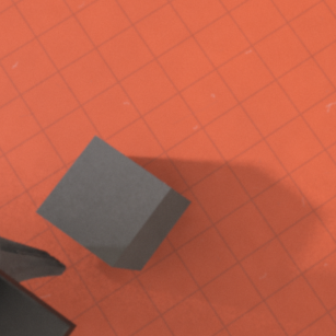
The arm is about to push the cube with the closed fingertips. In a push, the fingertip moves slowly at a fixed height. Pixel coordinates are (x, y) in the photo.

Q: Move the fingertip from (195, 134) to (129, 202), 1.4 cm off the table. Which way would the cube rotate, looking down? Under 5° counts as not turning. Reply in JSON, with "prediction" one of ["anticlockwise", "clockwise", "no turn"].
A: {"prediction": "no turn"}
